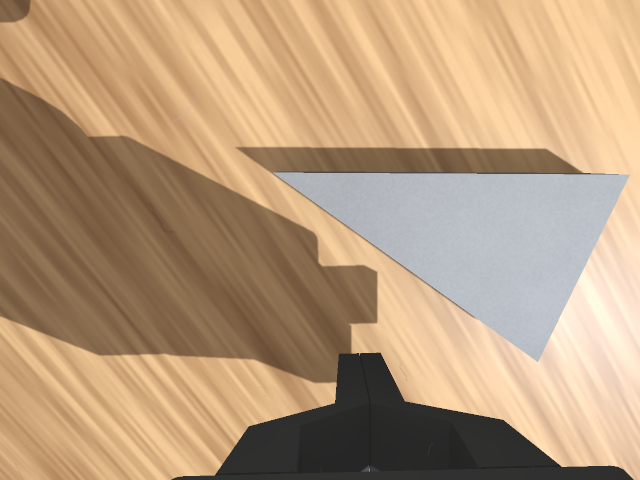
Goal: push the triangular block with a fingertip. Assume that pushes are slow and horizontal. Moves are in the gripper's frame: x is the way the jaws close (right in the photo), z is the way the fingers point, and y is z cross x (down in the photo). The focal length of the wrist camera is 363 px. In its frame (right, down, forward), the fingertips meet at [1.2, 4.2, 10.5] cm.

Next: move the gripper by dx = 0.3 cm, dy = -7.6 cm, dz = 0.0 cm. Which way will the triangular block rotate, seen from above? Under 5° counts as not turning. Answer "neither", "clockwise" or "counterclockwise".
clockwise

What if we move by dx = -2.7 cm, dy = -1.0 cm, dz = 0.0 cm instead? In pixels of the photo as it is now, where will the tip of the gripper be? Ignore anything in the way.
[265, 355]
